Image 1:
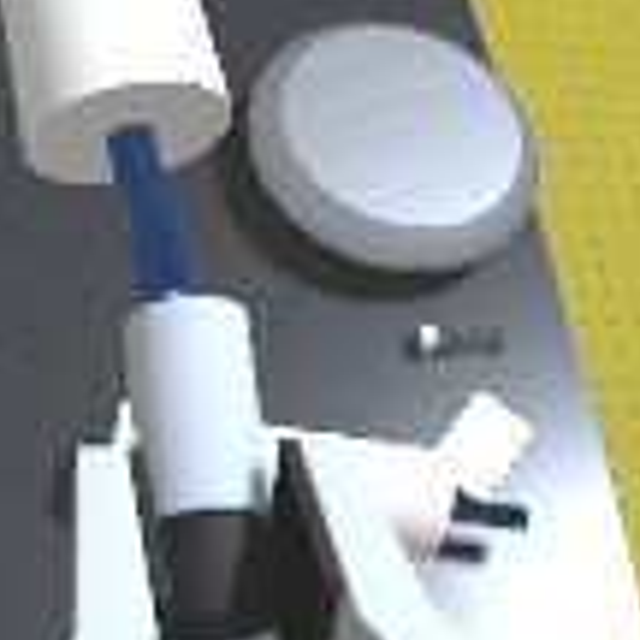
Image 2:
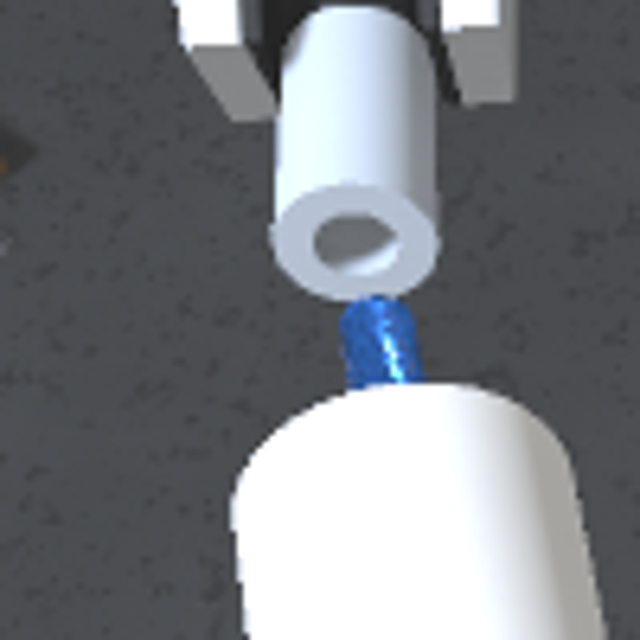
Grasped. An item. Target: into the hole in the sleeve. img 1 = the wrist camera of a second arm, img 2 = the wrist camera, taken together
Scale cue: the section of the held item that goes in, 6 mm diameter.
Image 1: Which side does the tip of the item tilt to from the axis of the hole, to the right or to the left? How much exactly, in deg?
6° right
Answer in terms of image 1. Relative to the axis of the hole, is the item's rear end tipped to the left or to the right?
Left
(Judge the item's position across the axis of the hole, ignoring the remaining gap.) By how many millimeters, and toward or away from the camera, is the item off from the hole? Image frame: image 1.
4 mm away from the camera.
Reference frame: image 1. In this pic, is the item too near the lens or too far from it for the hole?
Too far
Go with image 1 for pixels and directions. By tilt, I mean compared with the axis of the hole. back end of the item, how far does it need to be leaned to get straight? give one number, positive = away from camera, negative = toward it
+6°
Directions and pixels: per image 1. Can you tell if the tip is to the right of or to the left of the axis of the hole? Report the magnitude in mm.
2 mm left
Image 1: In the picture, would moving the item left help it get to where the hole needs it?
No
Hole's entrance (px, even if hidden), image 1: (185, 322)
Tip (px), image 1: (167, 303)
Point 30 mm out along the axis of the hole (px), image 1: (158, 87)
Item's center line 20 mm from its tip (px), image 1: (131, 143)
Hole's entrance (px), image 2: (355, 245)
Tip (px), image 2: (376, 322)
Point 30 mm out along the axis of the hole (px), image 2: (349, 542)
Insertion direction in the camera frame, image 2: [-0.11, -0.80, 0.59]
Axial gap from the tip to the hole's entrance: 4 mm
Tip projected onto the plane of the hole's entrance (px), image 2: (376, 283)
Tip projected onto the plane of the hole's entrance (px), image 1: (171, 340)
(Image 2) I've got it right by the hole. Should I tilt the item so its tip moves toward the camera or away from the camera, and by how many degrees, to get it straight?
Tip toward the camera, 6°
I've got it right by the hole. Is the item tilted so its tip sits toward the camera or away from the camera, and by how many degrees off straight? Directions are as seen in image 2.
Tip away from the camera, 6°
